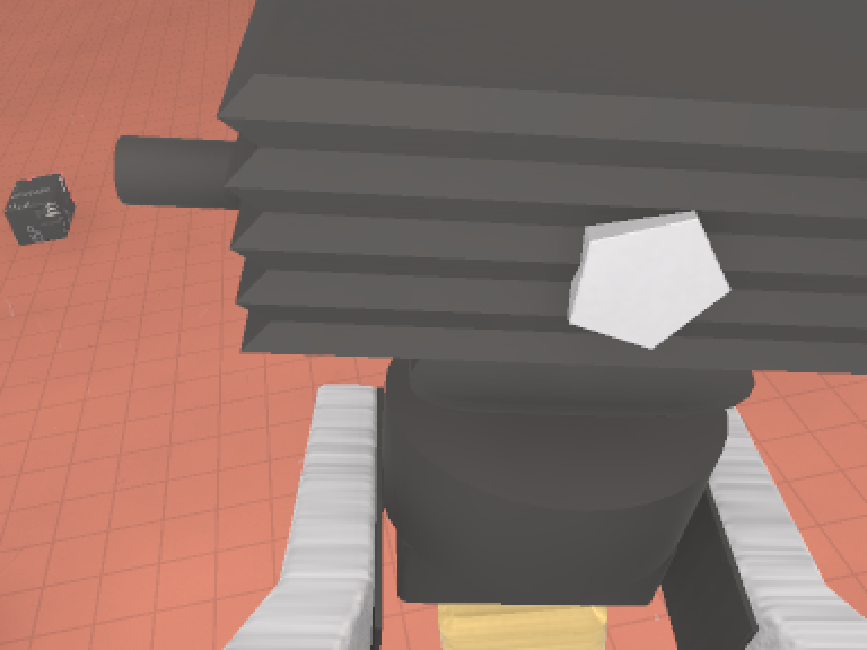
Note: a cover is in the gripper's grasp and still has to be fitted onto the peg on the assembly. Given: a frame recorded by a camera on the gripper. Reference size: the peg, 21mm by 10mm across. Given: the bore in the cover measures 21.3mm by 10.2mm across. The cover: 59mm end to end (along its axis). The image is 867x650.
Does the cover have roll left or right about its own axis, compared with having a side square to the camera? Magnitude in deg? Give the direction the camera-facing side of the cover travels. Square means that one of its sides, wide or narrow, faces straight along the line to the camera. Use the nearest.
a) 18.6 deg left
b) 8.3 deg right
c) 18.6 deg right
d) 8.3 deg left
c

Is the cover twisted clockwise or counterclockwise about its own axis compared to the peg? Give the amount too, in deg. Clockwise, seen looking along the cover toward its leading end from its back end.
0.0 deg

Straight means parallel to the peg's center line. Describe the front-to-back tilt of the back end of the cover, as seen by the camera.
Leaning toward the camera

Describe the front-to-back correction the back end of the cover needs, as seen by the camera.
Leaning away from the camera

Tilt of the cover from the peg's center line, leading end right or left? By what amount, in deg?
left, 10.0 deg

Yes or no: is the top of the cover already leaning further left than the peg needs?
no

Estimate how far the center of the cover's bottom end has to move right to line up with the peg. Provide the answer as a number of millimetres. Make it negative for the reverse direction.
0.1

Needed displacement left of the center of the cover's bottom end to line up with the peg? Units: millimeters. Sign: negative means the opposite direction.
-0.1

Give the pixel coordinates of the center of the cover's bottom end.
[517, 540]

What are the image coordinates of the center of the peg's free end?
[519, 592]

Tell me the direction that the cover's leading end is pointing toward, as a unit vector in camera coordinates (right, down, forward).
[-0.07, 0.73, 0.68]

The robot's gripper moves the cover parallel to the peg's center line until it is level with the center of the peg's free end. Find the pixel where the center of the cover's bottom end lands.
[519, 591]

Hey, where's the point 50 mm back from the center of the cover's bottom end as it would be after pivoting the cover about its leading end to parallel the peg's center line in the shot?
[504, 135]
